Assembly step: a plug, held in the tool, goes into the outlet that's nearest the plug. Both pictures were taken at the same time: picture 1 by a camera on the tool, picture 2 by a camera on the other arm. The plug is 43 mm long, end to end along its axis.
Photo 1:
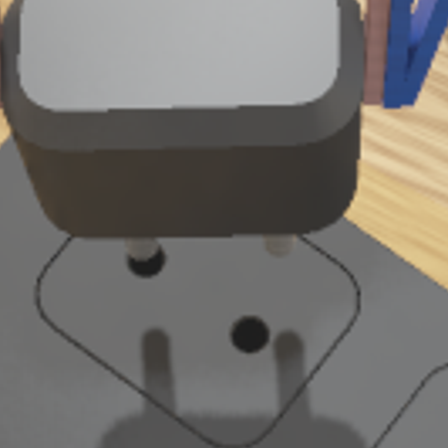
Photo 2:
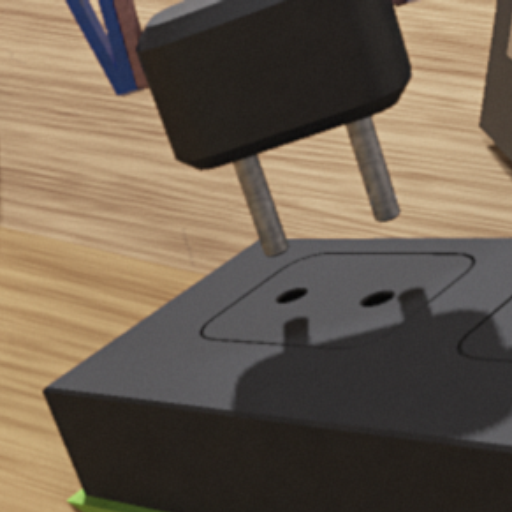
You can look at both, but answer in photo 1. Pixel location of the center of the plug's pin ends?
(211, 245)

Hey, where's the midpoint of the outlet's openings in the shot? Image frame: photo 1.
(197, 296)

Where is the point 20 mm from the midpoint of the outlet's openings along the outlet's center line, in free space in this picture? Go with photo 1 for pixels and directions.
(187, 227)

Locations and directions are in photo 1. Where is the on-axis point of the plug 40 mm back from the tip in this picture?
(180, 54)

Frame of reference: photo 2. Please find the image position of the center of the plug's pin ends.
(332, 235)

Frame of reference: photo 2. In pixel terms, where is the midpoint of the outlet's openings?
(333, 297)

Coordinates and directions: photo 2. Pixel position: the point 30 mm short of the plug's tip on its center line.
(275, 61)

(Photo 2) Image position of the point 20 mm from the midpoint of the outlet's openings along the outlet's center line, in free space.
(299, 185)

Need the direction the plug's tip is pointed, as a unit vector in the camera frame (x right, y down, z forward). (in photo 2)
[0.36, 0.85, 0.39]

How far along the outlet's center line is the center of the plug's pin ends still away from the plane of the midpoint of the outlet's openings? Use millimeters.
9.3 mm

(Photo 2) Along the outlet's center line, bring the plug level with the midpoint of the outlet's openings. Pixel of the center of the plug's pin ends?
(347, 286)

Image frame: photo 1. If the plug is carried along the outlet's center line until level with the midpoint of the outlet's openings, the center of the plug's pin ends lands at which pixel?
(214, 277)

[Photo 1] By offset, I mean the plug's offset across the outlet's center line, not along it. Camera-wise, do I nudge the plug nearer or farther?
nearer

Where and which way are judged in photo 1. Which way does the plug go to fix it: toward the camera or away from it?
Toward the camera, 2.6 mm.

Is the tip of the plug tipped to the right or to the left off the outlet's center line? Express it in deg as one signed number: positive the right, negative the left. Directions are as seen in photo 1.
1

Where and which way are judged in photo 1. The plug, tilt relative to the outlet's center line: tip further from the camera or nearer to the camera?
nearer

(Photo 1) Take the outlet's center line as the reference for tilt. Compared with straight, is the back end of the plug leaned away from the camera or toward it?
Away from the camera

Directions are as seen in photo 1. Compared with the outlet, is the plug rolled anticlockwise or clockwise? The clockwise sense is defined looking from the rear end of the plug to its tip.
anticlockwise

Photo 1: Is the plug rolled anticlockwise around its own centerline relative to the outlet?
yes

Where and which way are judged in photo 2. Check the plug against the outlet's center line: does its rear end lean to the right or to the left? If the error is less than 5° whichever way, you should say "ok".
ok
